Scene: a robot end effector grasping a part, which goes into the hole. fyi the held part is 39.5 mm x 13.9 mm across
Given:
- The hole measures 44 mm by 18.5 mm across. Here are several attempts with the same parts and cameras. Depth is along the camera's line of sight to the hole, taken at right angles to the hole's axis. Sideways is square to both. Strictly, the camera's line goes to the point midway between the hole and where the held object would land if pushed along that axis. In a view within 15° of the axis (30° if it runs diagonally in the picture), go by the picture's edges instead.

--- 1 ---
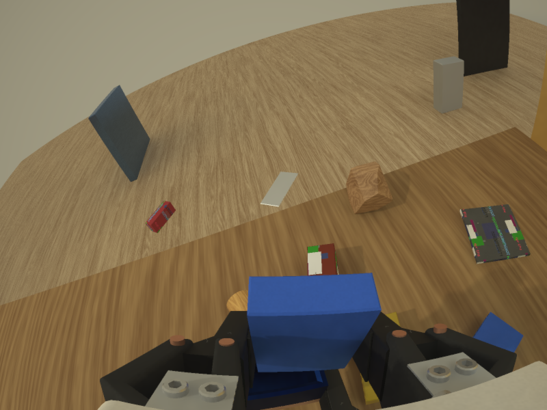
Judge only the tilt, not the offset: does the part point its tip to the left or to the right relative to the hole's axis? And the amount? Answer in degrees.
0.8 degrees right
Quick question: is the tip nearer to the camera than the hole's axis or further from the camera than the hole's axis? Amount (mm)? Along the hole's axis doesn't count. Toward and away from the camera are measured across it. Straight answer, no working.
4.8 mm further
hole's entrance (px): (269, 371)
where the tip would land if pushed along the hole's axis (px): (298, 366)

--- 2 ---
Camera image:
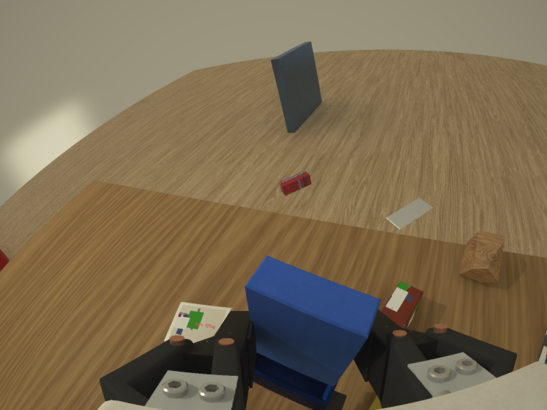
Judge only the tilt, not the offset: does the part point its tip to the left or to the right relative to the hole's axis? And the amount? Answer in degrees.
5.6 degrees right
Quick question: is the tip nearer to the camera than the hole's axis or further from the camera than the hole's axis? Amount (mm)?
2.7 mm nearer
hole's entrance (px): (293, 366)
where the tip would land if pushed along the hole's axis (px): (292, 371)

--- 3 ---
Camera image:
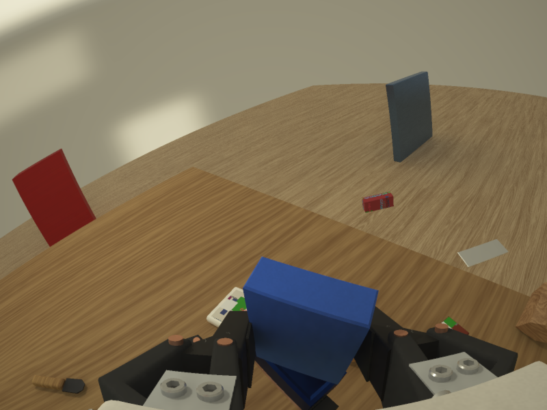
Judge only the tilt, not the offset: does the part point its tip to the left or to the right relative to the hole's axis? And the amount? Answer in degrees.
1.4 degrees right
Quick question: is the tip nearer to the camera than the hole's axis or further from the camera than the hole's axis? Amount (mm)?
8.1 mm nearer
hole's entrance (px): (294, 356)
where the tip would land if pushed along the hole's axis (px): (298, 371)
